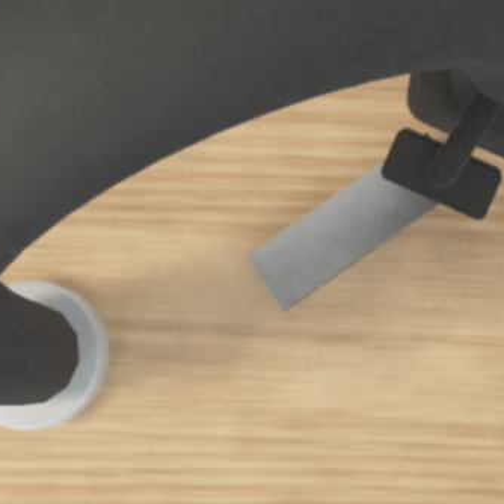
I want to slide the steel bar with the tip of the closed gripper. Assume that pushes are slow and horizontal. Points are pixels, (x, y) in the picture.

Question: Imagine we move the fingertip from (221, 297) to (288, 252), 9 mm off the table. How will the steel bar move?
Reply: It slides along with almost no turn.
